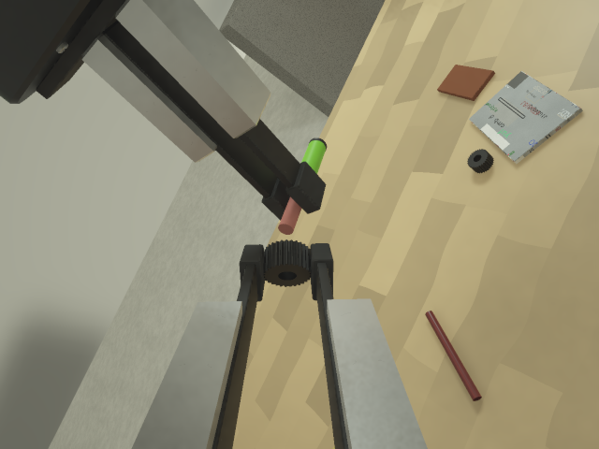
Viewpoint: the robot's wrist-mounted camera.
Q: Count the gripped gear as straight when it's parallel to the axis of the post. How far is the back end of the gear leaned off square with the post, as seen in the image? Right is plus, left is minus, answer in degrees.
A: 17°

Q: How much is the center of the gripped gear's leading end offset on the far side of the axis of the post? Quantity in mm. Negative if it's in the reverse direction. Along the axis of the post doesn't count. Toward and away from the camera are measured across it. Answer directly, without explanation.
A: 0.5

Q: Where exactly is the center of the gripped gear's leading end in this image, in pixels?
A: (287, 252)

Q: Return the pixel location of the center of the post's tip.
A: (285, 229)

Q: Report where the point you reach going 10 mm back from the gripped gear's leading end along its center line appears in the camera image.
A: (287, 270)

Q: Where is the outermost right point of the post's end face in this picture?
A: (293, 232)

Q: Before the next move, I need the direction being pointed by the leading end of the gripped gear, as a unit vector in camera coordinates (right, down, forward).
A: [-0.02, -0.81, 0.58]

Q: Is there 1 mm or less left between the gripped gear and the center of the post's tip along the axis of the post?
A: no

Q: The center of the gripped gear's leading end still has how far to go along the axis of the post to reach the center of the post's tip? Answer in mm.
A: 12.7 mm

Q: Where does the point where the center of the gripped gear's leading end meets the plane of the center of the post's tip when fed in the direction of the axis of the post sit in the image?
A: (294, 233)

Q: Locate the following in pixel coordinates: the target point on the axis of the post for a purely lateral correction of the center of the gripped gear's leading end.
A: (278, 248)

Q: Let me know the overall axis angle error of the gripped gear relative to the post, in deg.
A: 17°
